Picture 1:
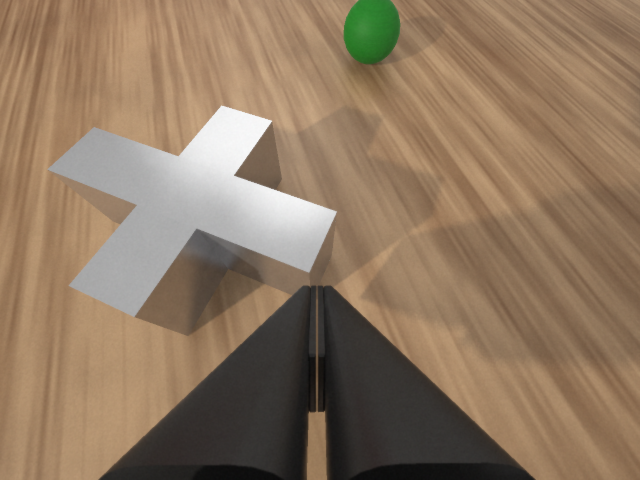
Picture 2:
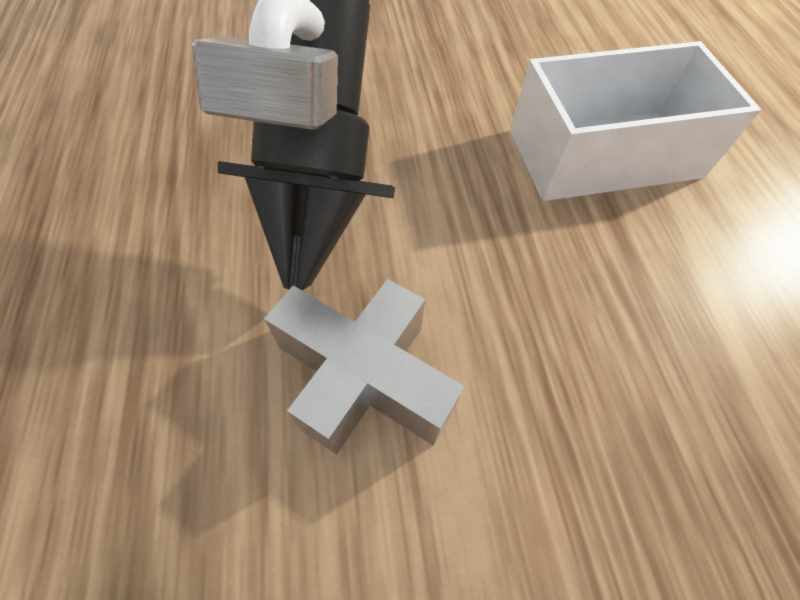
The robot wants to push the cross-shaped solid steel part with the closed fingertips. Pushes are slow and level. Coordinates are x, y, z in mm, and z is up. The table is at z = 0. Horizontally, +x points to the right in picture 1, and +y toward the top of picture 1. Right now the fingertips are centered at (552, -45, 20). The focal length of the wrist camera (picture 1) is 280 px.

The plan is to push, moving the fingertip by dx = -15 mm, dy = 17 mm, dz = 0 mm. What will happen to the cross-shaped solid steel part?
It slides, and turns counterclockwise by about 5° (seen from above).
